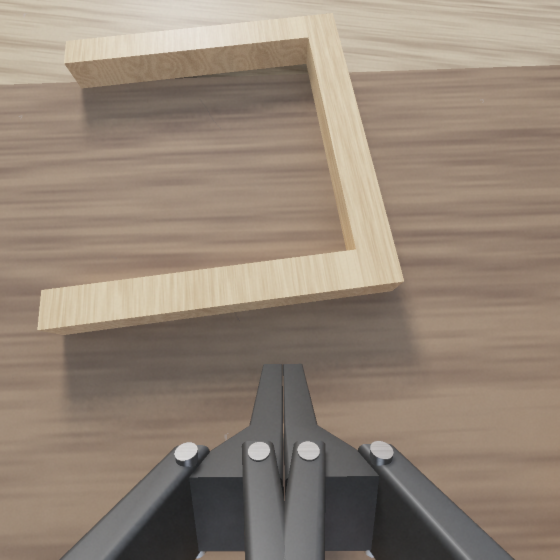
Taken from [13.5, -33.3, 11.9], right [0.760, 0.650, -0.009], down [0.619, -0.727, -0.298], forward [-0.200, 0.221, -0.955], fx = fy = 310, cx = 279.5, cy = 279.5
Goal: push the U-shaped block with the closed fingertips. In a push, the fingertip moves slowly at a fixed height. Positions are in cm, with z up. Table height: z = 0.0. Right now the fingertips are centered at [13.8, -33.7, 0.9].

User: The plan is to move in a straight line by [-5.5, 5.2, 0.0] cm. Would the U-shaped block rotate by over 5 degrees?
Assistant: No.

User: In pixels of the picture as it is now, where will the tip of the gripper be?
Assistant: [262, 196]

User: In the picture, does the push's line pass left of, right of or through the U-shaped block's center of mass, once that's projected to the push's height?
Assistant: Through it
